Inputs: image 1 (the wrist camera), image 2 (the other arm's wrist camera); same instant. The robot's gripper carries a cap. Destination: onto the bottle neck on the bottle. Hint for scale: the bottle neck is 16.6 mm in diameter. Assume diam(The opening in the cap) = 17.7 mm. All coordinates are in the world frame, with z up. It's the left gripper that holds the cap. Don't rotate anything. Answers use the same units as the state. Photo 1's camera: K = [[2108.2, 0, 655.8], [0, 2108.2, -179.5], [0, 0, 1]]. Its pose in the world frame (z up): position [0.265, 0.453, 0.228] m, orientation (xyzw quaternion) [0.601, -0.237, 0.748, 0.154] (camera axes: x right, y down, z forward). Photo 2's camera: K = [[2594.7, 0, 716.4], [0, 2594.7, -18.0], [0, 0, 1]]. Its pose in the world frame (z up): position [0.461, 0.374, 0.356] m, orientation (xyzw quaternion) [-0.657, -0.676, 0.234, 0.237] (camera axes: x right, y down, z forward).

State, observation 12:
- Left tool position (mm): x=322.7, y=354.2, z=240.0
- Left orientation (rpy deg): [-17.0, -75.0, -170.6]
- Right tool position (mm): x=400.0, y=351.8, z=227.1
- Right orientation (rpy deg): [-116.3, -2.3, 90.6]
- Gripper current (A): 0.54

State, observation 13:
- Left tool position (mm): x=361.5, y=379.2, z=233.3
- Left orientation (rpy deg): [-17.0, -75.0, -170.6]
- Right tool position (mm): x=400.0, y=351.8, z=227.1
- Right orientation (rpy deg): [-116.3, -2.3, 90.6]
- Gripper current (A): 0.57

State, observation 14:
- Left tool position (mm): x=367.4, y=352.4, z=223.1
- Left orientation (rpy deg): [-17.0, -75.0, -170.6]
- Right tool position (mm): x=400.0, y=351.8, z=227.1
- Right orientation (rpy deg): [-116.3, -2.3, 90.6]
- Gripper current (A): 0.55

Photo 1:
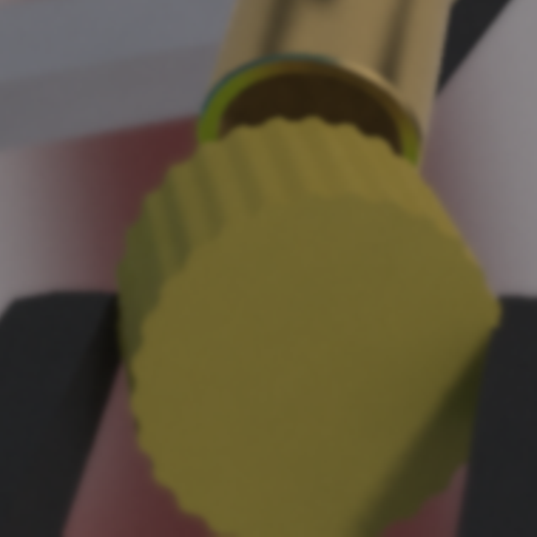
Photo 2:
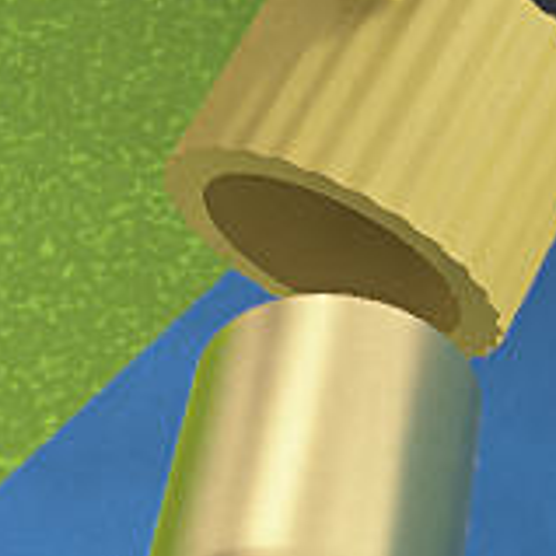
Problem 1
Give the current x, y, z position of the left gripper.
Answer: x=367.4, y=352.4, z=223.1

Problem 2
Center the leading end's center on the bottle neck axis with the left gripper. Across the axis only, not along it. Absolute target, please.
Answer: x=367.4, y=354.5, z=223.1
